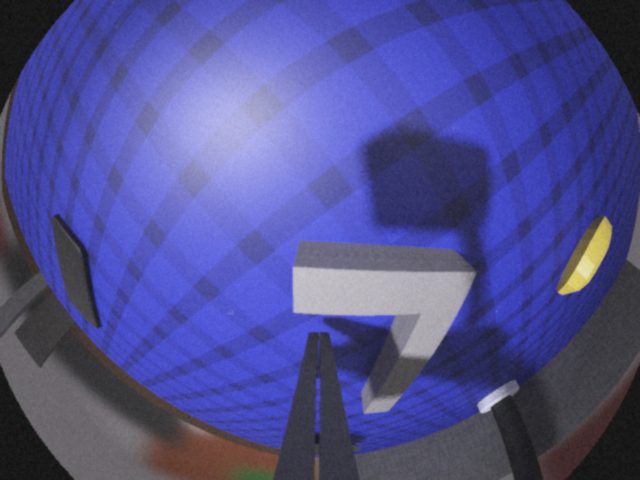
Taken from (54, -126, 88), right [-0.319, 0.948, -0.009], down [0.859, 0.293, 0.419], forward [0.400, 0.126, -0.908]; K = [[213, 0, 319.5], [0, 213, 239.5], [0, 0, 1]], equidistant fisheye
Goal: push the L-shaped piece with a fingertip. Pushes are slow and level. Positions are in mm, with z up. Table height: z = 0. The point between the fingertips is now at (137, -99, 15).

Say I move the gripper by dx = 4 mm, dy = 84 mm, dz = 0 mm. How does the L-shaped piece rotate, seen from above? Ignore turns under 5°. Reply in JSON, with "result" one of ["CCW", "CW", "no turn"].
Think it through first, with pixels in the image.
The push goes from (319, 334) to (435, 353).
In the image, it goes mostly right.
The center of mass is at (394, 343). Projected to the push's height, it's at (396, 347).
The push's line passes through the center of mass.
Pushing right, through the center of mass, slides it with almost no turn.
Answer: {"result": "no turn"}

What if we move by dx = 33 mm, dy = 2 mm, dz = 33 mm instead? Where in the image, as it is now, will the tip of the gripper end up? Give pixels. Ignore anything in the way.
(301, 413)
